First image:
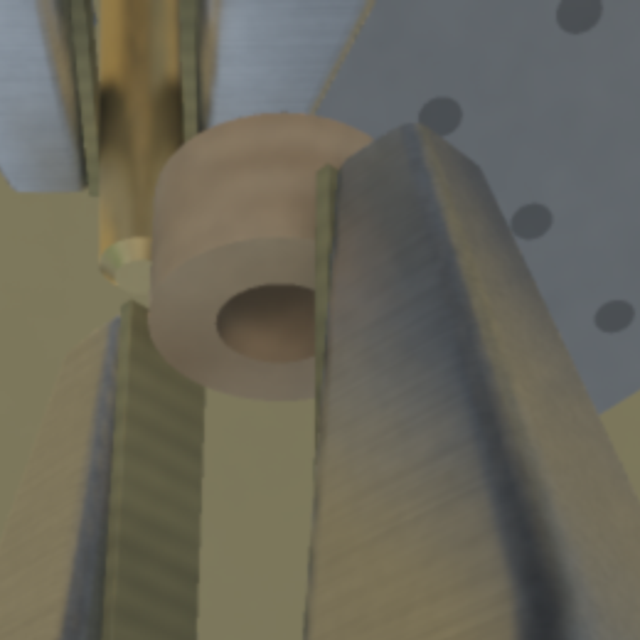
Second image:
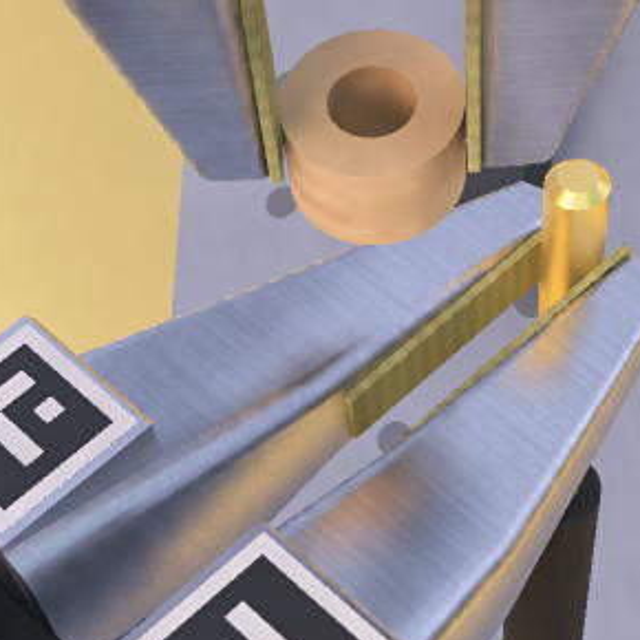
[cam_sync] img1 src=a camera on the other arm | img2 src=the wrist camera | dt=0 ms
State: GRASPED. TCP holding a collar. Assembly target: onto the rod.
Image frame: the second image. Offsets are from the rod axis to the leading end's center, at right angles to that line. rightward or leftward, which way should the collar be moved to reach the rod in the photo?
rightward
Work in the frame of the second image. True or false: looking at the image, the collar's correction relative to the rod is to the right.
True
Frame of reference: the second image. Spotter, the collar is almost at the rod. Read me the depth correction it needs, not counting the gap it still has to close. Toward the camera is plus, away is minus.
-5.6 mm
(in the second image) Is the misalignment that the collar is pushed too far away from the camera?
No
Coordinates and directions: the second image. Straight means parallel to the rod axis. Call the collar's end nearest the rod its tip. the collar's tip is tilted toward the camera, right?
no
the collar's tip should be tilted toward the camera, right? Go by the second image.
yes
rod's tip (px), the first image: [142, 277]
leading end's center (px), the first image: [281, 201]
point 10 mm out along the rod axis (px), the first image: [143, 400]
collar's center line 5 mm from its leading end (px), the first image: [280, 268]
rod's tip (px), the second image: [578, 176]
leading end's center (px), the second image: [377, 174]
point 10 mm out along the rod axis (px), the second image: [584, 93]
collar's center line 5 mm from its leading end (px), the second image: [374, 135]
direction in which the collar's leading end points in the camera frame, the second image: [0.06, 0.38, 0.92]
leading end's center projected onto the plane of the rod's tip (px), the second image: [381, 226]
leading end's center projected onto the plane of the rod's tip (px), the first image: [277, 112]
